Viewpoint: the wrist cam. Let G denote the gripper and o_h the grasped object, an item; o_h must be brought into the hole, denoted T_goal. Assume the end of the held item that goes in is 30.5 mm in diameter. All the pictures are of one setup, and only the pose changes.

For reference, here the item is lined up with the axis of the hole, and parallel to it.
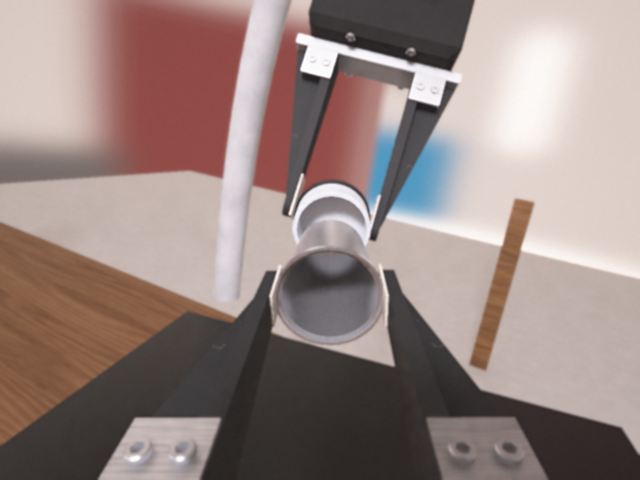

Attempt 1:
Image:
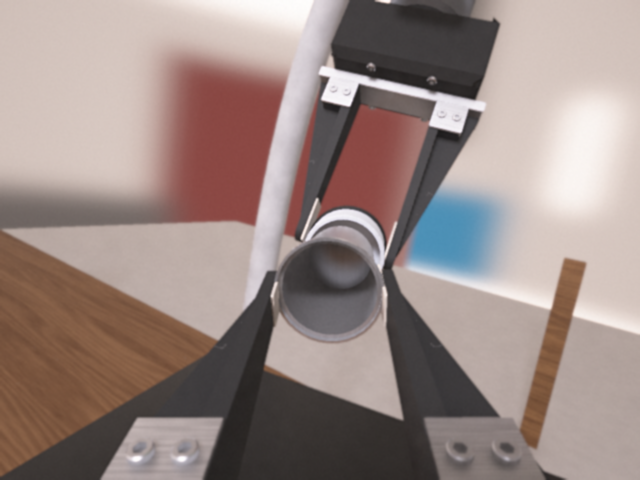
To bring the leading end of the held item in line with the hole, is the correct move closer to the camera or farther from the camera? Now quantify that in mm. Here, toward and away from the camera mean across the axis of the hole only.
Farther, 3 mm

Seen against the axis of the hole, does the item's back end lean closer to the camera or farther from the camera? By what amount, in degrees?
Closer, 0.1°

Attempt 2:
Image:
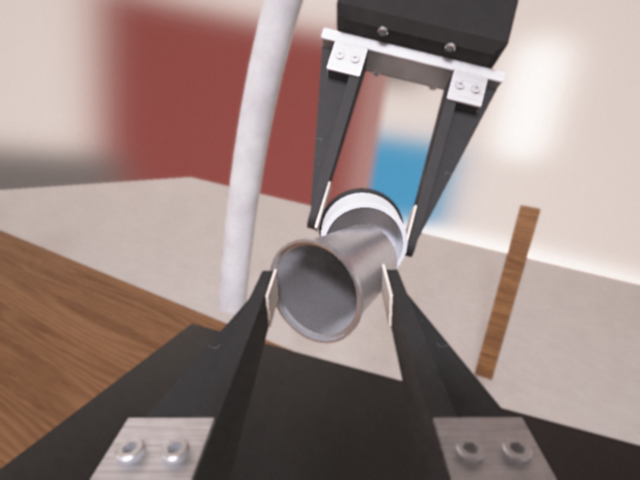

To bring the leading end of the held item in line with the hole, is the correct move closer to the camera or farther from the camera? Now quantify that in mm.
Closer, 3 mm

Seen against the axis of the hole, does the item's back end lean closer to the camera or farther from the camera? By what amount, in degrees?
Closer, 9.4°
